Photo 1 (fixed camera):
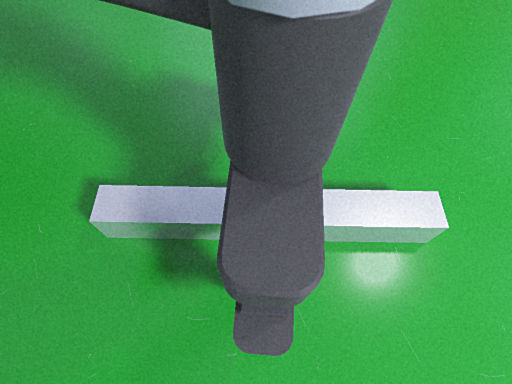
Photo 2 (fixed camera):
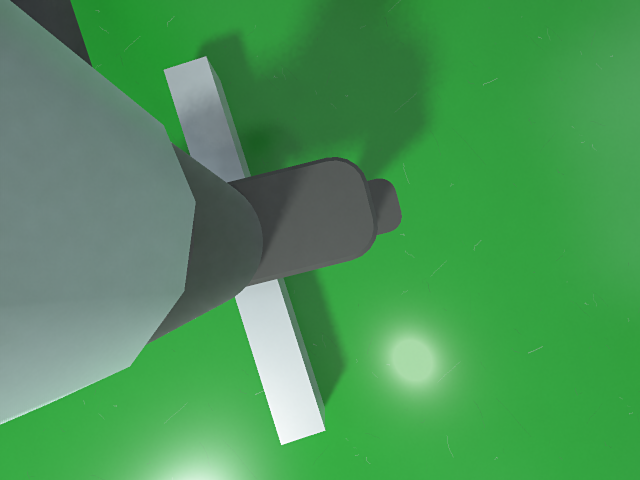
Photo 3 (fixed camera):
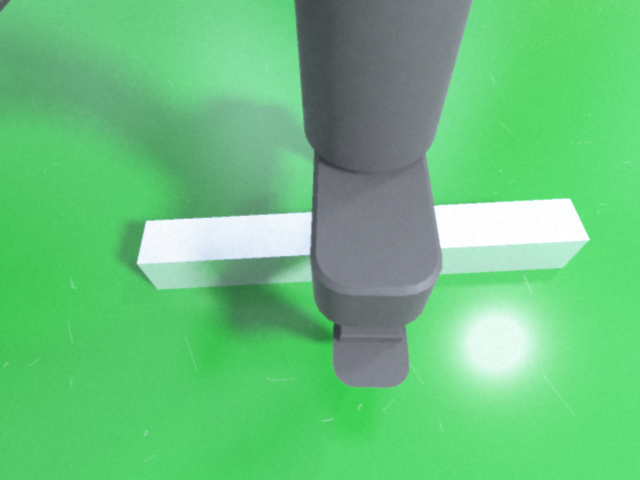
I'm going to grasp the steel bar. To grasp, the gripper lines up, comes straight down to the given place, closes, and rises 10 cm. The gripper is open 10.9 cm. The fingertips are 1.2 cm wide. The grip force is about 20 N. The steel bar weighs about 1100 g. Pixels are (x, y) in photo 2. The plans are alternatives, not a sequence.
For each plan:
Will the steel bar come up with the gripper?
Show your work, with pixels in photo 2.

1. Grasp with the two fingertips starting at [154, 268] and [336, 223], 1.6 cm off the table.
Way in: clear.
The fingers overlap it by 1.2 cm from their tips.
Width at the pads: 2.5 cm
Once gripped, the pads press on it head-on.
Weight: about 1100 g
Center of mass: [248, 247], 0.1 cm horizontally from the middle of where it's gripped
The pads can hold that.
Answer: Yes

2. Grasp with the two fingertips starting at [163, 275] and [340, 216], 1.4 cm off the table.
Way in: clear.
The fingers overlap it by 1.4 cm from their tips.
Width at the pads: 2.4 cm
Once gripped, the pads press on it head-on.
Weight: about 1100 g
Center of mass: [248, 247], 0.1 cm horizontally from the middle of where it's gripped
The pads can hold that.
Answer: Yes

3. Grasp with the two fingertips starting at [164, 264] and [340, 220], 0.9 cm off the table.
Way in: clear.
The fingers overlap it by 1.8 cm from their tips.
Width at the pads: 2.5 cm
Once gripped, the pads press on it head-on.
Weight: about 1100 g
Center of mass: [248, 247], 0.2 cm horizontally from the middle of where it's gripped
The pads can hold that.
Answer: Yes

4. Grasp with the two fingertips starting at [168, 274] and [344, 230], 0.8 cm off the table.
Way in: clear.
The fingers overlap it by 1.9 cm from their tips.
Width at the pads: 2.5 cm
Once gripped, the pads press on it head-on.
Weight: about 1100 g
Center of mass: [248, 247], 0.4 cm horizontally from the middle of where it's gripped
The pads can hold that.
Answer: Yes

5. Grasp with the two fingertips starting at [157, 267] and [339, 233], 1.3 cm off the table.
Way in: clear.
The fingers overlap it by 1.4 cm from their tips.
Width at the pads: 2.6 cm
Once gripped, the pads press on it about 5° from head-on.
Weight: about 1100 g
Center of mass: [248, 247], 0.2 cm horizontally from the middle of where it's gripped
The pads can hold that.
Answer: Yes
